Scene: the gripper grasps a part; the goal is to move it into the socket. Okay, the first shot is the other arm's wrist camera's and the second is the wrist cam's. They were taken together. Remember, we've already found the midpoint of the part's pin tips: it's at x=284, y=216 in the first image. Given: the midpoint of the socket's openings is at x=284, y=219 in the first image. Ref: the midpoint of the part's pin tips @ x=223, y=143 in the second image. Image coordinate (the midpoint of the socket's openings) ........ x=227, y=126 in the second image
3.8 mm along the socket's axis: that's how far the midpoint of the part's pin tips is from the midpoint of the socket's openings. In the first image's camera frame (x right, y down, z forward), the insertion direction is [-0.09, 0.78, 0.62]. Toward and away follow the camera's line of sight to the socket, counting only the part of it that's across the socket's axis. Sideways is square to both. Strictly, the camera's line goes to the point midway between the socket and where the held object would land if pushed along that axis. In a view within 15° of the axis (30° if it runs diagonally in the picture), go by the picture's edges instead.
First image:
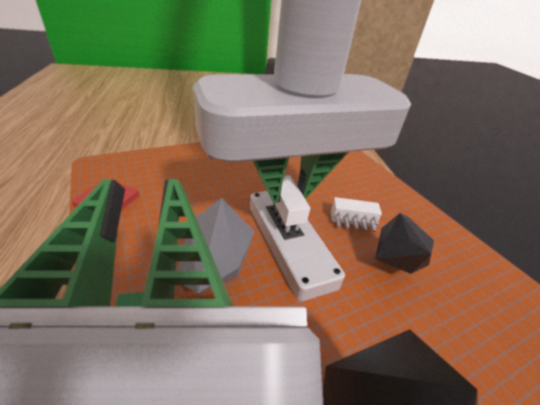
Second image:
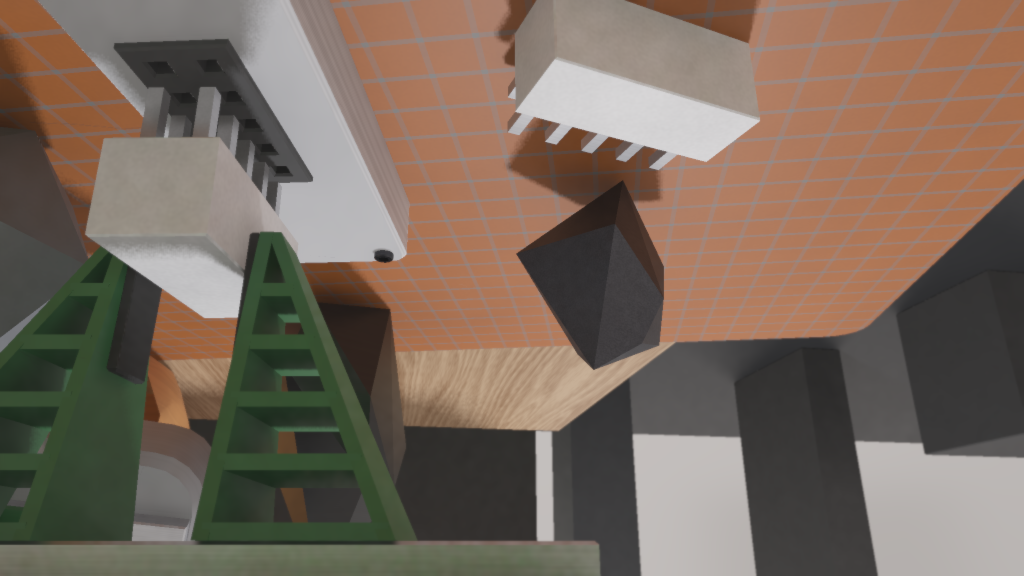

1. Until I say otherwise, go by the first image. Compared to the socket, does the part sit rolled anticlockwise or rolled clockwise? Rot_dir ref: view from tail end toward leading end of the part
Clockwise
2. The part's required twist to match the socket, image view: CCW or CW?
CCW
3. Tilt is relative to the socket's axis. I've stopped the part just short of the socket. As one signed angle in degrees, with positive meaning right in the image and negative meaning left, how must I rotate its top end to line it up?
-2°
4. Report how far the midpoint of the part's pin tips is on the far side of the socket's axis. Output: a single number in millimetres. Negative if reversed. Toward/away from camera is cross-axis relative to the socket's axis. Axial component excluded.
0
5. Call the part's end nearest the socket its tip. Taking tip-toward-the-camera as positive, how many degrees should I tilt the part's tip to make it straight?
2 degrees
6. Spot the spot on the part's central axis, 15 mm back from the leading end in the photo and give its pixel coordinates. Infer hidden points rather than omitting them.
x=287, y=202
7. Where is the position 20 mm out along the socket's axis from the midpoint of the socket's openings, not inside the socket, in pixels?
x=287, y=201
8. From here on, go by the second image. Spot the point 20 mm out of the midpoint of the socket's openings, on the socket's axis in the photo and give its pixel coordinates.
x=210, y=226
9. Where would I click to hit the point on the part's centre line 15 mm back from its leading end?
x=213, y=220
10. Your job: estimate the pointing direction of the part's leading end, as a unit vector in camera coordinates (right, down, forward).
[-0.01, -0.95, 0.32]
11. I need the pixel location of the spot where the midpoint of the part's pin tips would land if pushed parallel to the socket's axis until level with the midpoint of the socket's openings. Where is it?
x=226, y=125
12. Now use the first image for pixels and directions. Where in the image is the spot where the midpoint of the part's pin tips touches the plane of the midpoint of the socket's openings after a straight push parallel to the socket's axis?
x=284, y=219
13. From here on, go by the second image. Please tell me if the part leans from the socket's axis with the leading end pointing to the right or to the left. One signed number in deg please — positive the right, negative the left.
-2
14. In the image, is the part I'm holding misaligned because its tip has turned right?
No
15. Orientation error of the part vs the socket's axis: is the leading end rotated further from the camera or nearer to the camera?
Nearer
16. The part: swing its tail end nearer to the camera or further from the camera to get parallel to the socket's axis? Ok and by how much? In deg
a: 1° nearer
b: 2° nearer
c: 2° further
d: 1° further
b
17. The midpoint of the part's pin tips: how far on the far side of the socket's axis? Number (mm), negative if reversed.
0
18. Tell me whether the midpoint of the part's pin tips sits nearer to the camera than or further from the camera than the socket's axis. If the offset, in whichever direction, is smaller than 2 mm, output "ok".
ok
